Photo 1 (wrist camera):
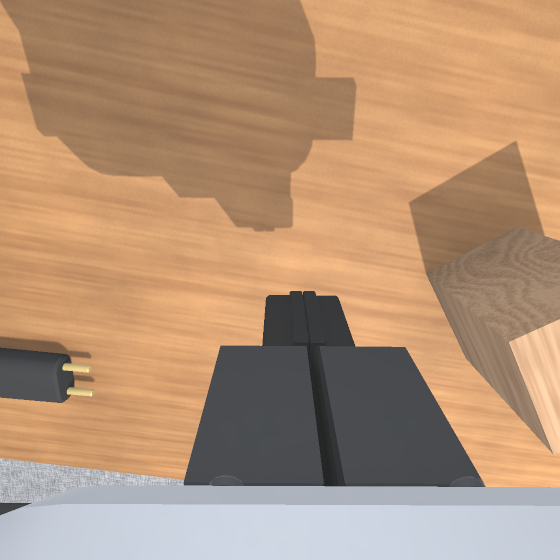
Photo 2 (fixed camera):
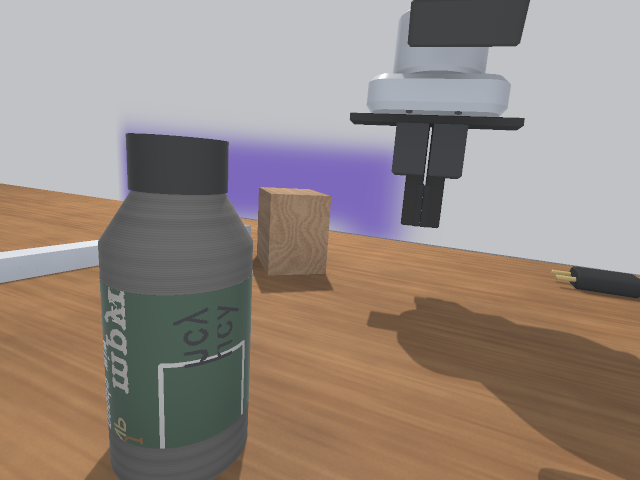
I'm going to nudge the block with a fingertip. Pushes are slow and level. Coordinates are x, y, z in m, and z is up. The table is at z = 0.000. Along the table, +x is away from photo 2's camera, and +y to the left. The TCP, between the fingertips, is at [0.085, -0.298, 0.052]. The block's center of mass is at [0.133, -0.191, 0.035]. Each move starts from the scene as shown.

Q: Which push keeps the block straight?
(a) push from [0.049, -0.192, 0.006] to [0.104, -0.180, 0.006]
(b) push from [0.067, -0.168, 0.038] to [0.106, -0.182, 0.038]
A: (b)

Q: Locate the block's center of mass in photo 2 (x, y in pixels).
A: [290, 228]

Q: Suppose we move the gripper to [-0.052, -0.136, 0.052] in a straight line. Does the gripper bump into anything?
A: No

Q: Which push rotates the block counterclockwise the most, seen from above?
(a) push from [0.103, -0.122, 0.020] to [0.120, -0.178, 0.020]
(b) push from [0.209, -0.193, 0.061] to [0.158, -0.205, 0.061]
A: (a)

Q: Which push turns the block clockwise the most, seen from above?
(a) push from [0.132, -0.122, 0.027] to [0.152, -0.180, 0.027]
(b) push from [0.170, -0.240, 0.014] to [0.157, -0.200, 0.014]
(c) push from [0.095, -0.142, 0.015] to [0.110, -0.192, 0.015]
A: (a)
